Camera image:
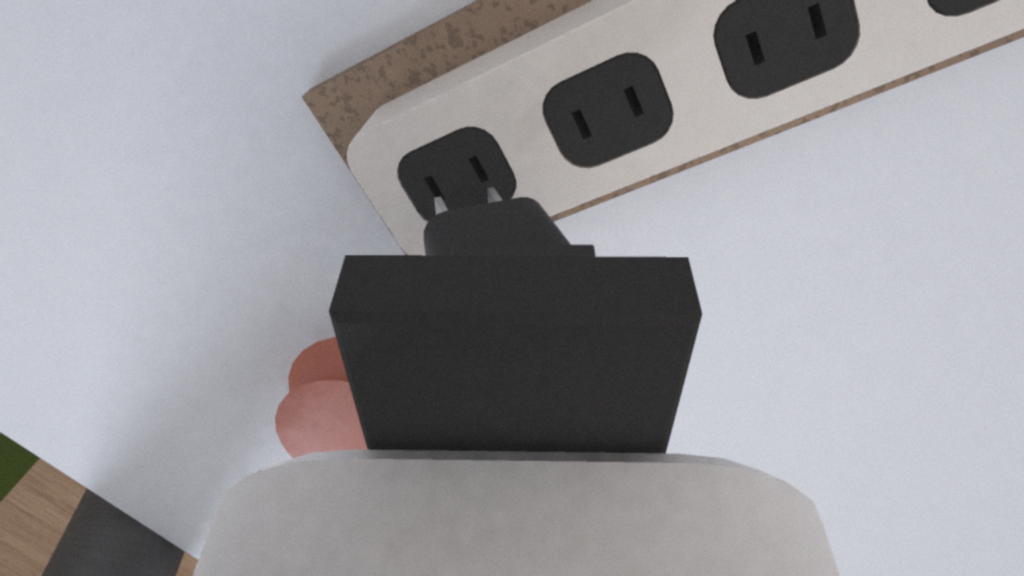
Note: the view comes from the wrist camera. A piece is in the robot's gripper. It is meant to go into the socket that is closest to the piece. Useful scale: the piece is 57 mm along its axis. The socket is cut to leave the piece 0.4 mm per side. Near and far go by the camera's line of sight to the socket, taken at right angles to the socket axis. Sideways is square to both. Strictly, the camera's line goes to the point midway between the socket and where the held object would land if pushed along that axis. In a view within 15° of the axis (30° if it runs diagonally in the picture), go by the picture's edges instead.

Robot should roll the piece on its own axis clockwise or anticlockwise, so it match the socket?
anticlockwise

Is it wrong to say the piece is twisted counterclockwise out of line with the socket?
Yes

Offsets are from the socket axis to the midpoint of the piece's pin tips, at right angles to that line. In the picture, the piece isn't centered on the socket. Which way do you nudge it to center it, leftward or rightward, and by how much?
Leftward, 3.9 mm

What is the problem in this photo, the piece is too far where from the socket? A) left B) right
B

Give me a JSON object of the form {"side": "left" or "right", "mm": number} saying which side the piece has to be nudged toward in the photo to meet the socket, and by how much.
{"side": "left", "mm": 3.9}

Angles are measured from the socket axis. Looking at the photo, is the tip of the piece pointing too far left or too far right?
It's pointing too far left.
